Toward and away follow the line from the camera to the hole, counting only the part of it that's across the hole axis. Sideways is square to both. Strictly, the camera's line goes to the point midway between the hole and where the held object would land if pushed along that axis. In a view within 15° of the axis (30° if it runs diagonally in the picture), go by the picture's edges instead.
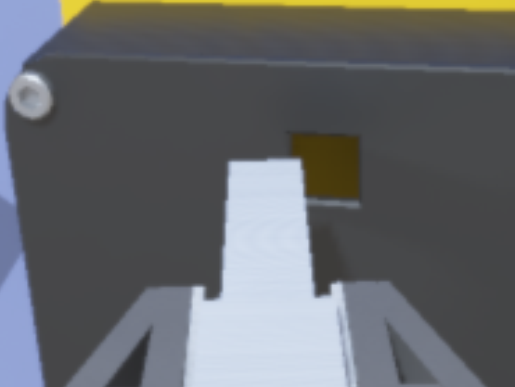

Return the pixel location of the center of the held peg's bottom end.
(265, 194)
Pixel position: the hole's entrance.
(323, 169)
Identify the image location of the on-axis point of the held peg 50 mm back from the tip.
(268, 366)
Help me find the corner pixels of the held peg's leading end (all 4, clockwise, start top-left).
(229, 161), (300, 159), (300, 226), (232, 228)
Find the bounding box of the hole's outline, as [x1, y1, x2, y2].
[289, 135, 358, 203]
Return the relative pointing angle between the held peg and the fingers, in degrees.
0.0°
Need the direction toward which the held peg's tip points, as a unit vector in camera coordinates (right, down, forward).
[0.04, -0.49, 0.87]
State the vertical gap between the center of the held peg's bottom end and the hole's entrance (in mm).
14 mm
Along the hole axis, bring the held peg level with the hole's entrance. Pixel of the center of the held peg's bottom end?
(291, 149)
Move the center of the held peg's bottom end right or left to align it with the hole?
Right
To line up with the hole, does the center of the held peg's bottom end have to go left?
No
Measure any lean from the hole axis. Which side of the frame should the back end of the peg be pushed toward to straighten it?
Left
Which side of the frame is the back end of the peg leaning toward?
Right
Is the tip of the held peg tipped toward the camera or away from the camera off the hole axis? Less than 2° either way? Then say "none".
Away
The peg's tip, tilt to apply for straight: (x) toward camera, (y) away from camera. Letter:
x
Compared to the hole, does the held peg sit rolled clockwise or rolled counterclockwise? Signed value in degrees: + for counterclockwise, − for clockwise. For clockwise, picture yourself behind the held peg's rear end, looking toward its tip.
0.0
